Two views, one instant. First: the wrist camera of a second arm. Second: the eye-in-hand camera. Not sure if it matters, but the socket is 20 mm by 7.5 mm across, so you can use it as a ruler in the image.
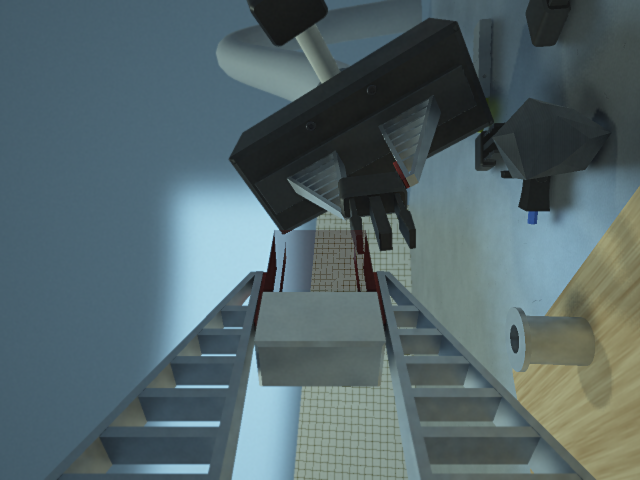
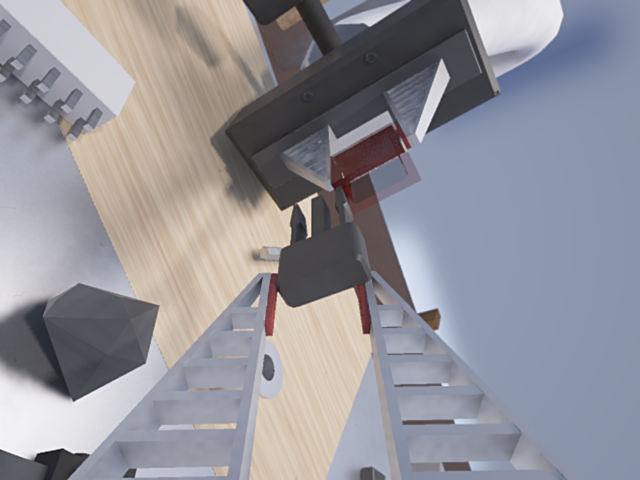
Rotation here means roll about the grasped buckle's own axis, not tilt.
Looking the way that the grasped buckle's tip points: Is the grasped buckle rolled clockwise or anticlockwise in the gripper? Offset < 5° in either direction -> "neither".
anticlockwise
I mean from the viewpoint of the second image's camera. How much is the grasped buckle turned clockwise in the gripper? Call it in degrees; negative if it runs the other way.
-24
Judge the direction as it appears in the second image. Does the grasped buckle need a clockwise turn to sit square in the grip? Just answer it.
yes
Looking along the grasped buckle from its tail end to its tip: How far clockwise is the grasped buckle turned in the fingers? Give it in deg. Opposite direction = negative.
-24
